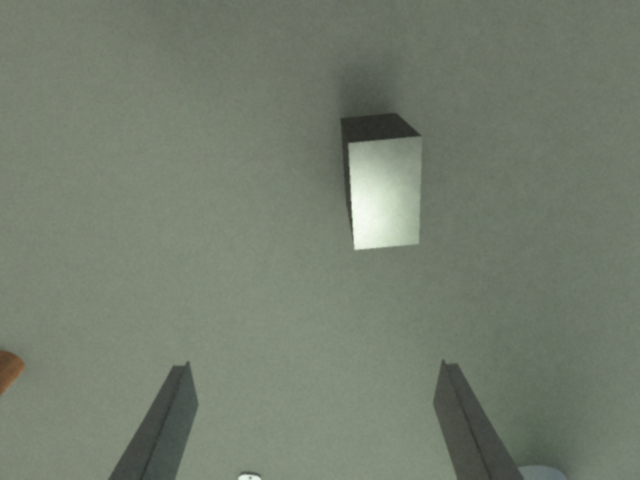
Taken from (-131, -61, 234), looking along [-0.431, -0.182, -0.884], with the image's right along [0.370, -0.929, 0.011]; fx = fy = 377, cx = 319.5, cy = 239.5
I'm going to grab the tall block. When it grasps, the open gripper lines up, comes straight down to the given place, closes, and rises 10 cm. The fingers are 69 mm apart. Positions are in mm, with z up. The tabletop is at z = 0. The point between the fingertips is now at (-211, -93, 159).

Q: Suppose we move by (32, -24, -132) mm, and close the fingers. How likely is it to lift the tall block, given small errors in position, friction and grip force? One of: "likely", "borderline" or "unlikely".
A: likely

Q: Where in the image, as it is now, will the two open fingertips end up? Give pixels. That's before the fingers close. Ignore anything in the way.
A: (315, 169) and (436, 169)

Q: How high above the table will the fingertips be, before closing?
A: 26 mm

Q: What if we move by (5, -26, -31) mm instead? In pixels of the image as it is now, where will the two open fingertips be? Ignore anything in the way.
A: (292, 324) and (481, 323)

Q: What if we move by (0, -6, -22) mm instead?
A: (231, 336) and (434, 335)
